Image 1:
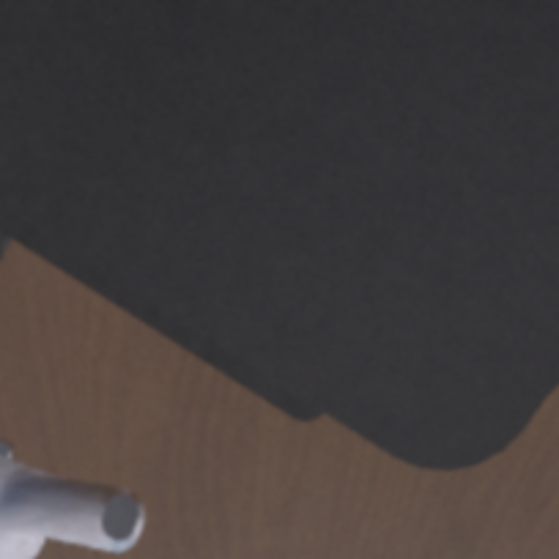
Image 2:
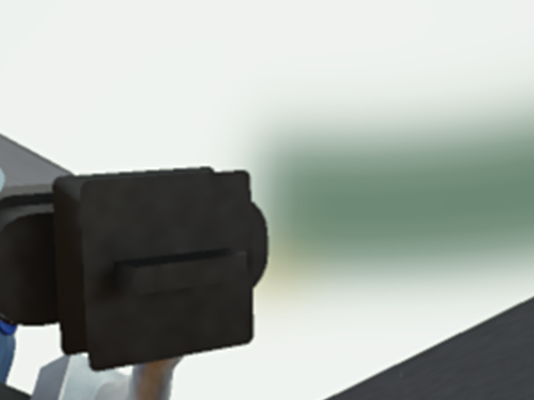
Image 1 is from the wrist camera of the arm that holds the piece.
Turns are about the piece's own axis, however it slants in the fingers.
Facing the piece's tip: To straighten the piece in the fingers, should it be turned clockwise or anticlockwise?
clockwise

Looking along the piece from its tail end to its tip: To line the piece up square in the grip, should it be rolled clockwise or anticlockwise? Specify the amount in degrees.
31° anticlockwise

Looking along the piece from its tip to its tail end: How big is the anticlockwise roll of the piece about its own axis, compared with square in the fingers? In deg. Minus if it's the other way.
31

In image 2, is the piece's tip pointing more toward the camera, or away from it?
toward

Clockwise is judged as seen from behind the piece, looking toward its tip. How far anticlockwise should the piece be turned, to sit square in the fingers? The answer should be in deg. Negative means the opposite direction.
31
